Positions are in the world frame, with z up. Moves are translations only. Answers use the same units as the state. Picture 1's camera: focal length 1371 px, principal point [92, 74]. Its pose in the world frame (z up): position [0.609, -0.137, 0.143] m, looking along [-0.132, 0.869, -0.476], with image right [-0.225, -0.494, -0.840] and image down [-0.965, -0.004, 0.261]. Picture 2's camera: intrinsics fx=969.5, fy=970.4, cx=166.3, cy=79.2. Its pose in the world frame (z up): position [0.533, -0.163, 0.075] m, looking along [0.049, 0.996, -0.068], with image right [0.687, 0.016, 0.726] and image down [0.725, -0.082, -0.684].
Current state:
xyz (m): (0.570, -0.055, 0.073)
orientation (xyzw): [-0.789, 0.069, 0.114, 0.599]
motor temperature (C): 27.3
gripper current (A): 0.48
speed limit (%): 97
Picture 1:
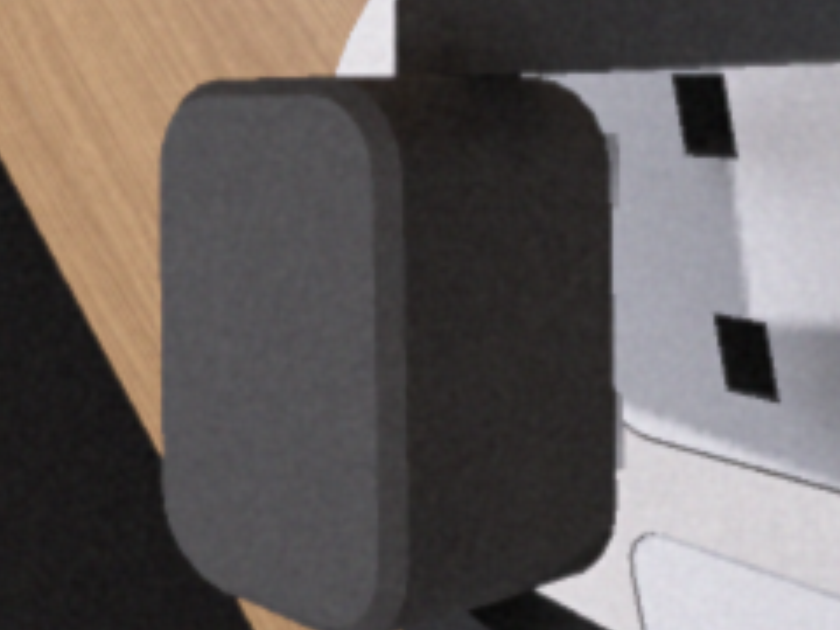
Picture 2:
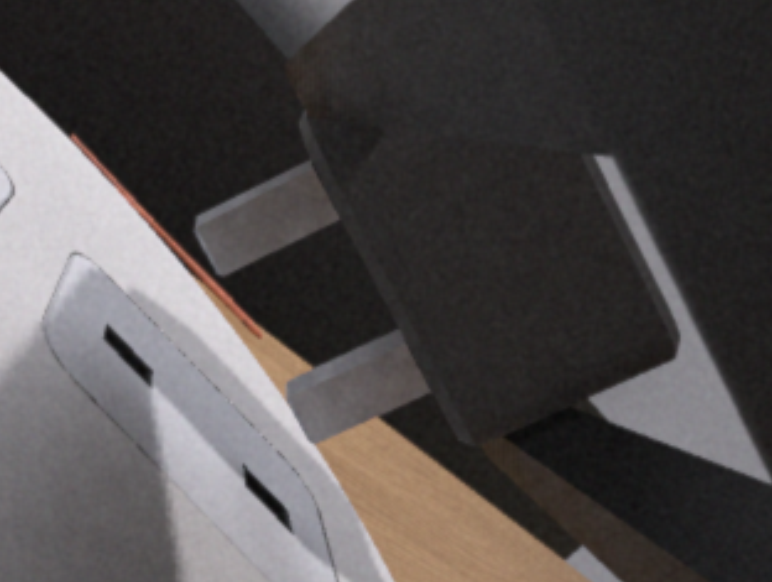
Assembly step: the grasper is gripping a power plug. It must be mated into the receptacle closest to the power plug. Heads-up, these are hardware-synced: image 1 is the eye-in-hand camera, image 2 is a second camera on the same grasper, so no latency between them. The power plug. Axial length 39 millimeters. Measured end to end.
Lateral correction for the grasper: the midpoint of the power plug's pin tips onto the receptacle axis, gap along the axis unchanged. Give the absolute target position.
(0.572, -0.060, 0.073)
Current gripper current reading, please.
0.48 A
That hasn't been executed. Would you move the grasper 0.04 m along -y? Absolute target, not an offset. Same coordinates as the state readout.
(0.570, -0.095, 0.073)
